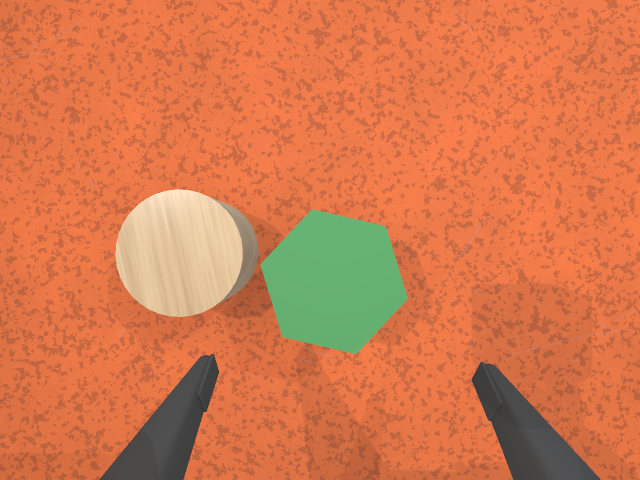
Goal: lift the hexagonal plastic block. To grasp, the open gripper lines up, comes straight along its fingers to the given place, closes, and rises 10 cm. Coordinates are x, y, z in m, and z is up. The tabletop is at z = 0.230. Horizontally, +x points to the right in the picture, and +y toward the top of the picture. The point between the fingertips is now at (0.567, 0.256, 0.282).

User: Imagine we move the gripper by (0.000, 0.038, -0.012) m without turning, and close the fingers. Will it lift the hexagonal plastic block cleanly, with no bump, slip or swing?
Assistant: Yes

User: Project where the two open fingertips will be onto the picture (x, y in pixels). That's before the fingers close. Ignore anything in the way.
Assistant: (228, 253) and (459, 259)
